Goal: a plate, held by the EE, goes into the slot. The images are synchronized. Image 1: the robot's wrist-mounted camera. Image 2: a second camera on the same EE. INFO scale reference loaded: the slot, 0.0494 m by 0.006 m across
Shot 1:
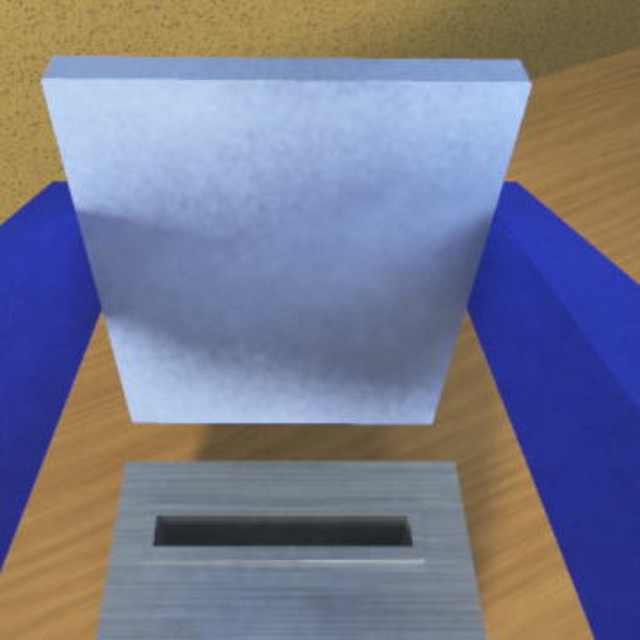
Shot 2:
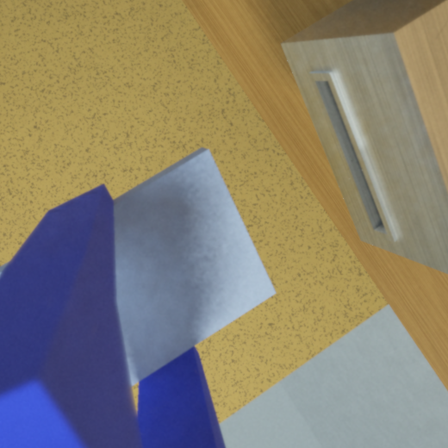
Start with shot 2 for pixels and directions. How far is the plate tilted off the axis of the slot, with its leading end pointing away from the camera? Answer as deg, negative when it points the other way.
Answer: -1.1
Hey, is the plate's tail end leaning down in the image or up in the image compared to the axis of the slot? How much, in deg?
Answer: up, 1.1 degrees
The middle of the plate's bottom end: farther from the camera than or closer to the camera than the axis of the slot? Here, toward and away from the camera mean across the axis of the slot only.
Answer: farther
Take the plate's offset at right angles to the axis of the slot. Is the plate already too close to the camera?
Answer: No
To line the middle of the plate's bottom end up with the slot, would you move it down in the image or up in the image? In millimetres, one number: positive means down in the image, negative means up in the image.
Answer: 2.4
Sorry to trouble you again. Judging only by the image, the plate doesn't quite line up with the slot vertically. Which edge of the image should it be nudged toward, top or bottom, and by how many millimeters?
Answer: Bottom, 2.4 mm
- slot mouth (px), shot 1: (282, 530)
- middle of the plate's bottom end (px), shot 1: (282, 411)
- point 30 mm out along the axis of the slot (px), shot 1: (282, 459)
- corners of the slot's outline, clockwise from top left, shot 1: (156, 515), (409, 515), (413, 547), (152, 547)
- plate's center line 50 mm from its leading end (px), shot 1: (285, 177)
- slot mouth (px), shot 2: (352, 160)
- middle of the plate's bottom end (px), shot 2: (240, 222)
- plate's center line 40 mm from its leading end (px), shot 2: (118, 298)
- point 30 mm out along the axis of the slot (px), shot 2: (266, 216)
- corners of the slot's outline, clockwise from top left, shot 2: (314, 80), (327, 81), (387, 234), (373, 229)
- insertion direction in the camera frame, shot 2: [0.84, -0.52, 0.16]
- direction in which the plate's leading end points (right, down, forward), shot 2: [0.85, -0.51, 0.14]
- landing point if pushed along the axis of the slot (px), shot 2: (340, 157)
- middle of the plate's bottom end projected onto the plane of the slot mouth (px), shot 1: (282, 502)
